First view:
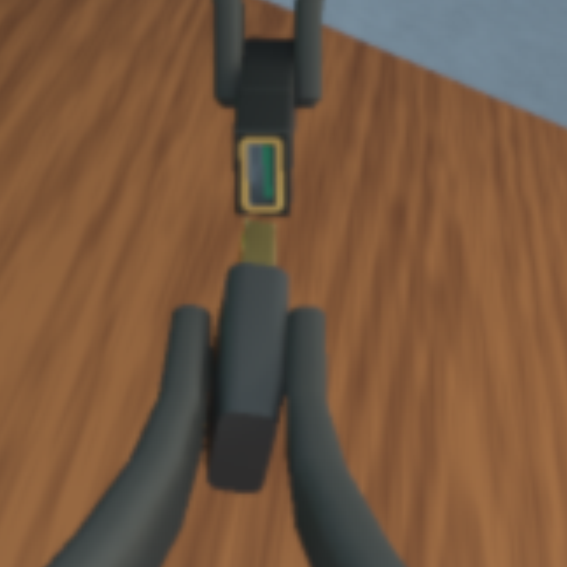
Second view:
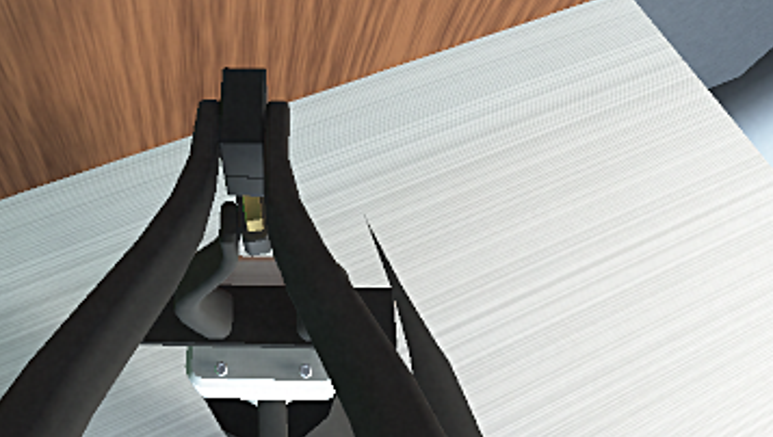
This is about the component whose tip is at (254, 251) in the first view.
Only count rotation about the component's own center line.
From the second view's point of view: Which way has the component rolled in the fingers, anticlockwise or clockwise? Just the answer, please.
anticlockwise
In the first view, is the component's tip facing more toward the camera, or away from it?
away
